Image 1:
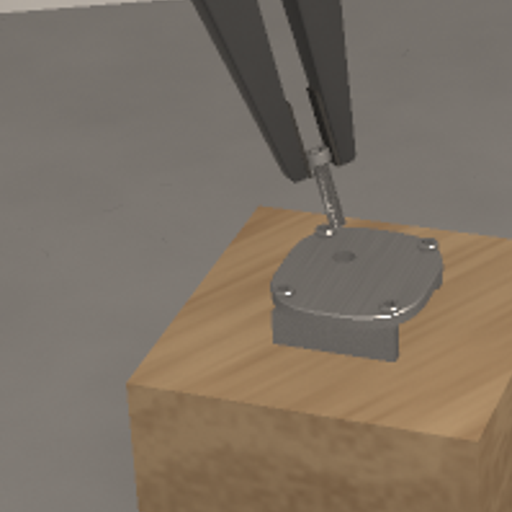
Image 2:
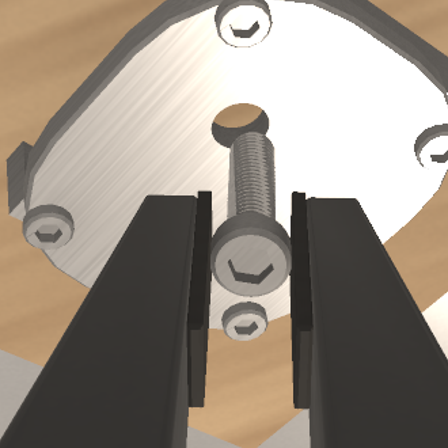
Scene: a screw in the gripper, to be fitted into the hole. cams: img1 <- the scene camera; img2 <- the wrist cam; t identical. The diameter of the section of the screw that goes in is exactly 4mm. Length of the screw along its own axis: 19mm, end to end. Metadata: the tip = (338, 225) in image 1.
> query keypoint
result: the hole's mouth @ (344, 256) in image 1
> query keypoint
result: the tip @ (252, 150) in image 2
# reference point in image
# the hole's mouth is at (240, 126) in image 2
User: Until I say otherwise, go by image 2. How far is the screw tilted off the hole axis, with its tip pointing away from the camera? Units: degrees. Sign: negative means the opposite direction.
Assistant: 15
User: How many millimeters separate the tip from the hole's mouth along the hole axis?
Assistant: 7 mm
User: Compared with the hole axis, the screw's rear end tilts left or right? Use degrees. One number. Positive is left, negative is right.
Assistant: 6
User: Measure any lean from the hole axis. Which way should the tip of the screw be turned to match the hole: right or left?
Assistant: Left
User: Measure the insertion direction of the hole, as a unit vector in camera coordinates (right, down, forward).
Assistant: [-0.15, -0.72, 0.67]
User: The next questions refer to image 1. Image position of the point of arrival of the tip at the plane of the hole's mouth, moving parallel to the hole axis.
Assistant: (339, 251)
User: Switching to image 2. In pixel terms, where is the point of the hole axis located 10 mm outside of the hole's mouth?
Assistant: (257, 199)
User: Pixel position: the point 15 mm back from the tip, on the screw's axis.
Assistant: (251, 238)
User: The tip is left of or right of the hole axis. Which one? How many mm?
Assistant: right, 1 mm
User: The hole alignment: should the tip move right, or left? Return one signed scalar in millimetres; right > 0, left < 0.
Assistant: -1
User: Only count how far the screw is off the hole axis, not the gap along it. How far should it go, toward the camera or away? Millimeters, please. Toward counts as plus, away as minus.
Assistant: -3 mm
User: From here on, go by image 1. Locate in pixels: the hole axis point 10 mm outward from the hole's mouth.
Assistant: (342, 219)
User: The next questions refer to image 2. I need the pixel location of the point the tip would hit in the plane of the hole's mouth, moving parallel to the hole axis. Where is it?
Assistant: (240, 102)
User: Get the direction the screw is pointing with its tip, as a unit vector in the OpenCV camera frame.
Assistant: [0.01, -0.55, 0.83]
